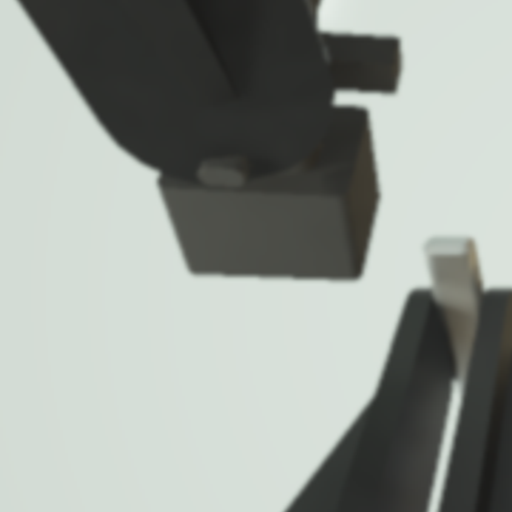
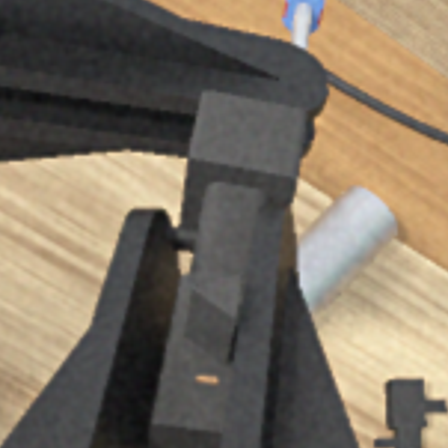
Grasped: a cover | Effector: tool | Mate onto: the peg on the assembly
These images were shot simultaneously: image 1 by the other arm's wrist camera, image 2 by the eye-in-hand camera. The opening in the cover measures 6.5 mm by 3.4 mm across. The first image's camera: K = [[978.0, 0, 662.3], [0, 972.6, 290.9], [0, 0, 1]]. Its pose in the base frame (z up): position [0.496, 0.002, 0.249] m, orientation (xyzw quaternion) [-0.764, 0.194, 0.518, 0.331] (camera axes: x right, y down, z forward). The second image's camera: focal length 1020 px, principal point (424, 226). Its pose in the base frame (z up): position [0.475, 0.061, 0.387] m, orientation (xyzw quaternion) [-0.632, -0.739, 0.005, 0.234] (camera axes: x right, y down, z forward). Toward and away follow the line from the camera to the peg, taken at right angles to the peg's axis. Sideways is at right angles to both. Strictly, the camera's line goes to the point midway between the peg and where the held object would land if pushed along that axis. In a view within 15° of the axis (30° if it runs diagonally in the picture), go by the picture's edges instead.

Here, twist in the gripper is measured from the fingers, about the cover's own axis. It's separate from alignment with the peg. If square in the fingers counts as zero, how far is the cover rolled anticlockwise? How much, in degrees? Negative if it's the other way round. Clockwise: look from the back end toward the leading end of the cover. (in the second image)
-16
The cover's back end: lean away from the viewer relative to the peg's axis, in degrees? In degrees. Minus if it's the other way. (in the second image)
6
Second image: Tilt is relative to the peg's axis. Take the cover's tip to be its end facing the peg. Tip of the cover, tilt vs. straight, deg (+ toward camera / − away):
6°
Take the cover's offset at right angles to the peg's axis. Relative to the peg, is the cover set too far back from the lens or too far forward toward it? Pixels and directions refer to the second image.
Too far forward toward the lens, 15 mm.
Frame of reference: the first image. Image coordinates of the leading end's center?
(289, 232)
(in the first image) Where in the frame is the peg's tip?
(447, 240)
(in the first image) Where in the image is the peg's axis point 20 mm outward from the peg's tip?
(415, 95)
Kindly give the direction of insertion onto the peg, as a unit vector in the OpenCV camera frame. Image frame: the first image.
[0.00, 0.67, 0.74]
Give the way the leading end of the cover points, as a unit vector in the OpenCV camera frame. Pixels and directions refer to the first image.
[-0.11, 0.67, 0.73]
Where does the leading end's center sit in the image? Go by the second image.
(247, 140)
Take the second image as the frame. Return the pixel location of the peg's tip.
(280, 182)
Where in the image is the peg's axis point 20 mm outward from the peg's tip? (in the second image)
(266, 286)
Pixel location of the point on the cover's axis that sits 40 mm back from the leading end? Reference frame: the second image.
(200, 414)
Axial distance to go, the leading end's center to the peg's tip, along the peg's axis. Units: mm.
8 mm
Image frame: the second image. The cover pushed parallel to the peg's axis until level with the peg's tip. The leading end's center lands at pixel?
(254, 102)
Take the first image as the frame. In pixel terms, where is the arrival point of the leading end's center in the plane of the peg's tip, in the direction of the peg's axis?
(308, 283)
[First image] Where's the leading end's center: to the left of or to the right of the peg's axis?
left
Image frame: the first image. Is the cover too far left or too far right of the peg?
left
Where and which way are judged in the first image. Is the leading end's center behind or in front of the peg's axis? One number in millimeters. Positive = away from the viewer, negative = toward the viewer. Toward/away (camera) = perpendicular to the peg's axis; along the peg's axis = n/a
-1
